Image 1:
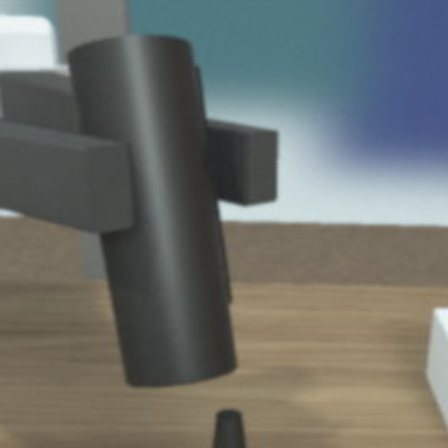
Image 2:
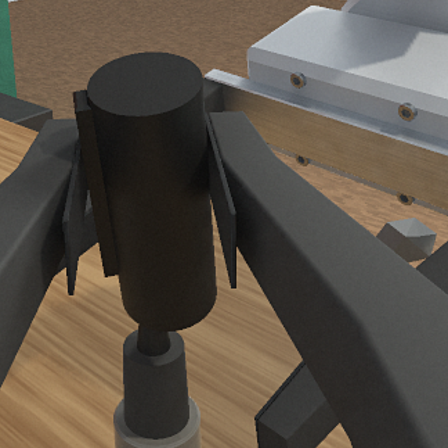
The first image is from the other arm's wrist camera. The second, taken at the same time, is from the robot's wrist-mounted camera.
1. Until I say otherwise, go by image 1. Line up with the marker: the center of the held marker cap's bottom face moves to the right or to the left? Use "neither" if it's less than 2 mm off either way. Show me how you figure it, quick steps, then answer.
Lower end at [182, 375], marker at [229, 414]
Gap along the axis ≈ 5.3 mm
Pushed straight on, it lands at [184, 406]
Its miss has a component of 44.8 px to the left
Scale that way ≈ 6.4 px/mm
Offset = 44.8 / 6.4 = 7.0 mm
Answer: Right
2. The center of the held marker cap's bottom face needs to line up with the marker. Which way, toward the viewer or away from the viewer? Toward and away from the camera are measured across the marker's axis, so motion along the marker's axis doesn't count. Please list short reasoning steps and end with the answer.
Image 1: lower end at [182, 375], marker at [229, 414]
Image 2: lower end at [169, 292], marker at [151, 296]
Let g be the gap along the axis, d the offset away from image 1's camera, and s the offset to the right in image 1
s ≈ -7.0 mm
In image 1 it looks 6.1 mm out along the axis: 0.9 g + 0.45 d + 0.01 s = 6.1
In image 2 it looks 0.5 mm out along the axis: 0.83 g - 0.42 d + 0.36 s = 0.5
Solving: g = 5.3 mm, d = 3.2 mm
Answer: Toward
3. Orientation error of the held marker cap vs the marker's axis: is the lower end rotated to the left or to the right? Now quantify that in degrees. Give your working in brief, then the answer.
Lower end at [182, 375]
30 mm back along its center line: [149, 172]
If it were straight, that would be at [173, 173]
The difference has a component of 26.3 px to the left
At about 7.2 px/mm, that's 26.3 / 7.2 = 3.7 mm
Its back end leans asin(3.7 / 30) = 7° that way, so its lower end points to the right
Answer: 7° right
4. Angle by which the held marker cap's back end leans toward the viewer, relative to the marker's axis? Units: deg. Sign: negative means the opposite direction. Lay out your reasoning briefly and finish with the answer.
If it were straight, the held marker cap would be seen about 66° from end-on
It's seen about 81° from end-on
Its back end leans 81 - 66 = 15° away from the viewer, so its lower end points toward the viewer
Answer: -15
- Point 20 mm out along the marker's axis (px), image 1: [227, 289]
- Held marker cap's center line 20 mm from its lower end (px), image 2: [159, 211]
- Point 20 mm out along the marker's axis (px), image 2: [147, 203]
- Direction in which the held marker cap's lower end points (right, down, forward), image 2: [0.10, 0.85, 0.52]
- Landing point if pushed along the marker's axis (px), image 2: [170, 318]
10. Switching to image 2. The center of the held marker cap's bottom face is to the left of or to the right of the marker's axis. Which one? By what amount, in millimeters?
3.3 mm right
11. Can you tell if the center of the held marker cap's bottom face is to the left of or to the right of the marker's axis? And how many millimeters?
3.3 mm right
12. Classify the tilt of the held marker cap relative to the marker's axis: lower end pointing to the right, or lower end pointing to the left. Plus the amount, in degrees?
3° right
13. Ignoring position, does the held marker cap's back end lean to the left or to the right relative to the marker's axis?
Left
